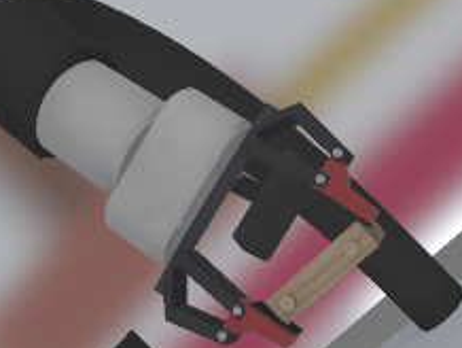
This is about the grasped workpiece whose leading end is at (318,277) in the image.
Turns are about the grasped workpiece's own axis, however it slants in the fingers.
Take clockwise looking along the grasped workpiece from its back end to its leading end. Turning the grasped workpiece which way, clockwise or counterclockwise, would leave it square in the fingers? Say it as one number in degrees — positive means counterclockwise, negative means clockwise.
-16.1
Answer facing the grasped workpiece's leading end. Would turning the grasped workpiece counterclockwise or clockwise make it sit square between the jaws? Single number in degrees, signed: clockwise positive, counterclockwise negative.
-16.1
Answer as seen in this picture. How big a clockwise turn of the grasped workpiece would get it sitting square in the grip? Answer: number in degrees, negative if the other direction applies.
-16.1
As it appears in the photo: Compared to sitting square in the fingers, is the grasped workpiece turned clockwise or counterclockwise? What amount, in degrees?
clockwise, 16.1 degrees
